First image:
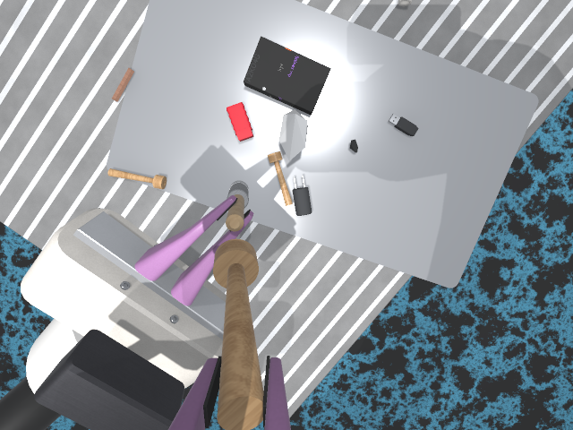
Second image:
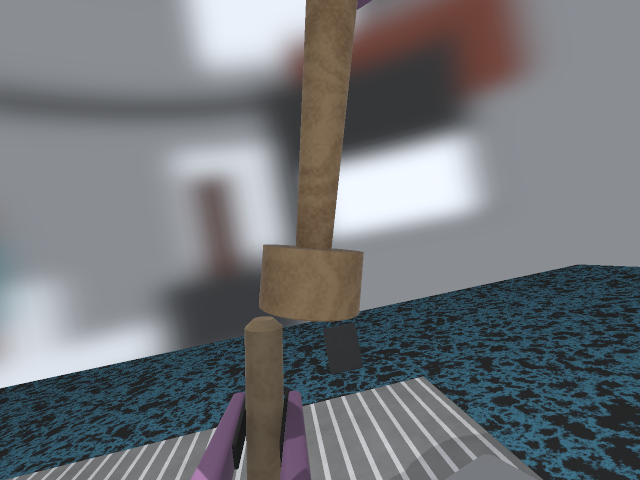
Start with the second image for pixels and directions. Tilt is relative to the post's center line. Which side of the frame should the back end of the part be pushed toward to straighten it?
Left
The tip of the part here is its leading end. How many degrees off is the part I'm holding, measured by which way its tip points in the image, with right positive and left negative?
-5.1°
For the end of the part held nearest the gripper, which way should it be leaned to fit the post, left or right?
left
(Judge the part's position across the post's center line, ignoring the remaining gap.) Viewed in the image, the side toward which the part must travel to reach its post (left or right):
Left
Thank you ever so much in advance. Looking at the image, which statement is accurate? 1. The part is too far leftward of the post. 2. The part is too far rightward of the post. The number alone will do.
2
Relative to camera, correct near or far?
Far
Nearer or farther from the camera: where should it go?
farther
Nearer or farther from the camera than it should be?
nearer
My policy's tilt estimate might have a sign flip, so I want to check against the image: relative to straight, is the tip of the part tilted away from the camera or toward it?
The tip is tilted away from the camera.
